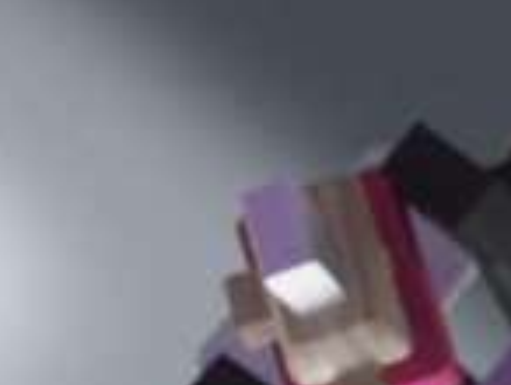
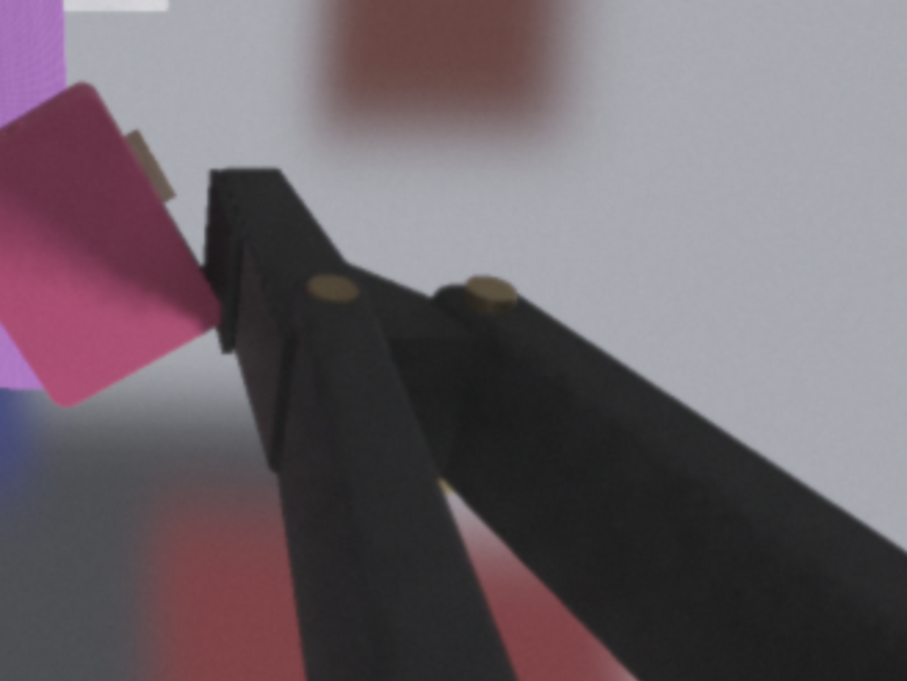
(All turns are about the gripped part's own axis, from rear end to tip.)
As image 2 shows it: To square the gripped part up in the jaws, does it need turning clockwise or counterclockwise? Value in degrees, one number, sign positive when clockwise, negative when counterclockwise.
+31
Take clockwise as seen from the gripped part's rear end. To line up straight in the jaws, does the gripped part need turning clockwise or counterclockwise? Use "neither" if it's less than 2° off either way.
Clockwise
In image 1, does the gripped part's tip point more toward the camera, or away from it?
Toward
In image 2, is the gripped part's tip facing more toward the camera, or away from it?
Away
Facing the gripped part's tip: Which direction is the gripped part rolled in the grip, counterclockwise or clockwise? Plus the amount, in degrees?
31° clockwise
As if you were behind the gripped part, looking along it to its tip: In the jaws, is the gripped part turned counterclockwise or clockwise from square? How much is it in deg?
31° counterclockwise
